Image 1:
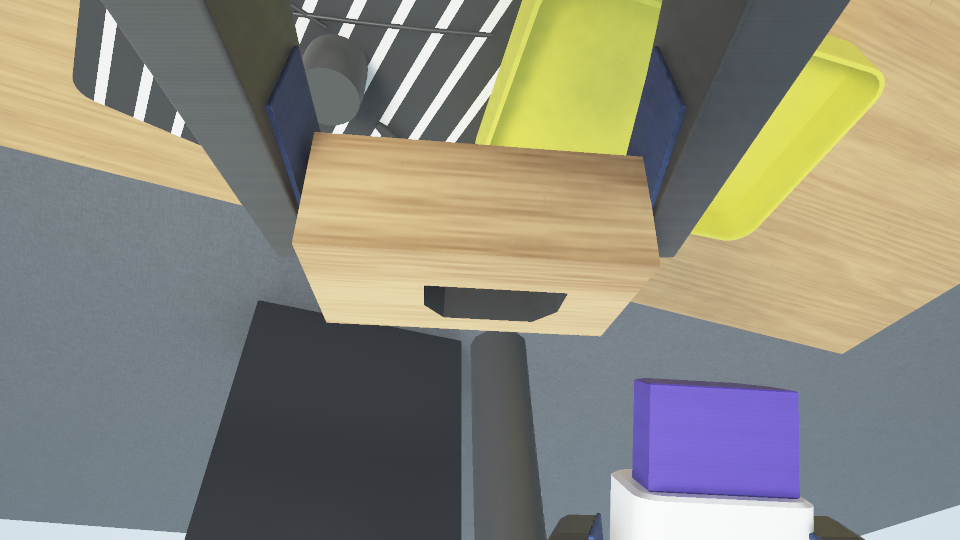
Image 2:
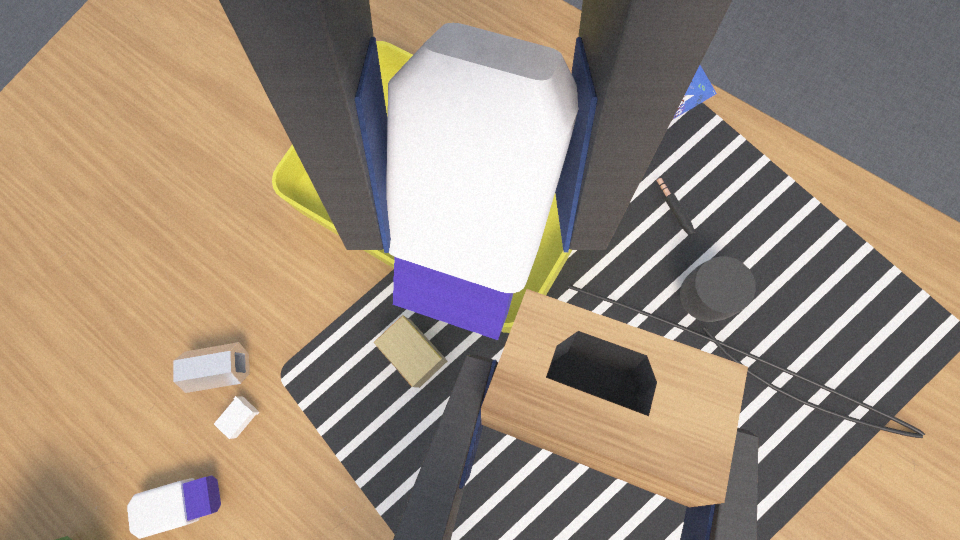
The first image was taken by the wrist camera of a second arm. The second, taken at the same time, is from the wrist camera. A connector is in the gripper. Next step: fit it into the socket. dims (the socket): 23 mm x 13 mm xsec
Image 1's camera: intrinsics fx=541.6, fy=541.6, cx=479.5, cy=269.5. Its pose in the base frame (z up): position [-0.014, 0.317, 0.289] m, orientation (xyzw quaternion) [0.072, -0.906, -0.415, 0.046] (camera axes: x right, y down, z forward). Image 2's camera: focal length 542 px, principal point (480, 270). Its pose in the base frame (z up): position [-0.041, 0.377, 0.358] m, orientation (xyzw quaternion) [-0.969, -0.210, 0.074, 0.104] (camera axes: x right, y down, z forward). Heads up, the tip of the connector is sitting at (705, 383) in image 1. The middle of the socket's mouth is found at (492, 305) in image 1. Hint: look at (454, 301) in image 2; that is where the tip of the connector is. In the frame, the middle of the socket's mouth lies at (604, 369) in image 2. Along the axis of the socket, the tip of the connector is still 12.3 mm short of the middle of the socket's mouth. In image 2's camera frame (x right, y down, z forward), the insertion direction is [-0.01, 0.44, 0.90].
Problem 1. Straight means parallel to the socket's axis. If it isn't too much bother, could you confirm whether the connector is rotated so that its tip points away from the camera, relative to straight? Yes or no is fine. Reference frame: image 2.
No
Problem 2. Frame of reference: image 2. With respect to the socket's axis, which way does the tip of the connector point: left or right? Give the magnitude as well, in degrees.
Left, 2°
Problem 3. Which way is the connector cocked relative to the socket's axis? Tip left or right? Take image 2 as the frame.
Left
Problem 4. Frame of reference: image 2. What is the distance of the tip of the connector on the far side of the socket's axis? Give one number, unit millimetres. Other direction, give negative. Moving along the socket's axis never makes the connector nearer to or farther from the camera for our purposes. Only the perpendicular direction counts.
0.9
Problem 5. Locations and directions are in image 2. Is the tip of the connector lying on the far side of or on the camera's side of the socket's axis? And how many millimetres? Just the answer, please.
Far side, 0.9 mm
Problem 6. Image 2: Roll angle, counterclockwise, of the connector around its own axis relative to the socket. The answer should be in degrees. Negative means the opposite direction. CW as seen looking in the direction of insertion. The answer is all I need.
2
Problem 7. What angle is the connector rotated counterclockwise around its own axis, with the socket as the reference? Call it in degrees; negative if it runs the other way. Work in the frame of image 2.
2
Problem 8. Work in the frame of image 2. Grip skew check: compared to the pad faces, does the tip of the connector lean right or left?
Left
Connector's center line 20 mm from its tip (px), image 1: (705, 513)
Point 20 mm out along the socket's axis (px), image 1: (490, 426)
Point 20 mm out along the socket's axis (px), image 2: (627, 339)
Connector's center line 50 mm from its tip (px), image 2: (491, 73)
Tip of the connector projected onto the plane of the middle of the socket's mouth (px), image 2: (456, 322)
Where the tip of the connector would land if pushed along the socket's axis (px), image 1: (693, 312)
